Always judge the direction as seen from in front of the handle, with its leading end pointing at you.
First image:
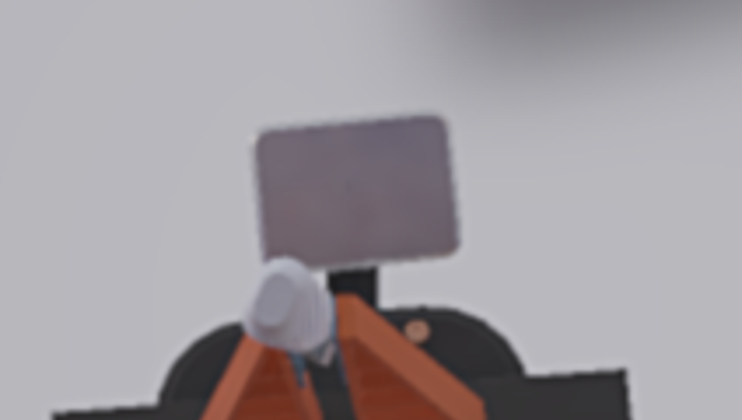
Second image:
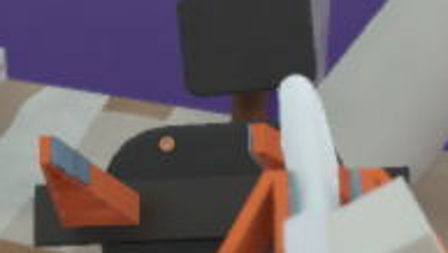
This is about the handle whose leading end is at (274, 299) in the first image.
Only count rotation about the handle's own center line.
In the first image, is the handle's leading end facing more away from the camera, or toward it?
Toward
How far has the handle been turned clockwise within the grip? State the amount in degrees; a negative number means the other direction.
27.6
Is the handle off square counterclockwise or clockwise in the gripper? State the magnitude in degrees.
27.6° clockwise
